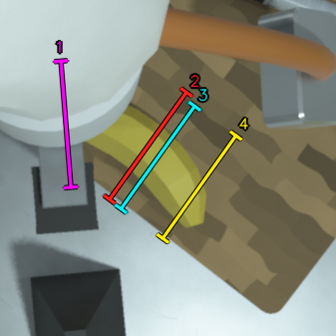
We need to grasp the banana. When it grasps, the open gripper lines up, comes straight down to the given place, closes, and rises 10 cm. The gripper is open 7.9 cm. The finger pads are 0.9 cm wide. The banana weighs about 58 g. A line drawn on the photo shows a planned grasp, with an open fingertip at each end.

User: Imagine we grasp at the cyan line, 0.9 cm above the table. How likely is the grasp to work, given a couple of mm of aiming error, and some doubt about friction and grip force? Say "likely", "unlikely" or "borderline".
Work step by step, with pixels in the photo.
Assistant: Open fingertips: (120, 208) and (194, 106)
Way in: clear.
The fingers overlap it by 1.9 cm from their tips.
Width at the pads: 3.3 cm
Once gripped, the pads press on it about 10° from head-on.
Weight: about 58 g
Center of mass: (139, 150), 1.3 cm horizontally from the middle of where it's gripped
The pads can hold that.
Answer: likely
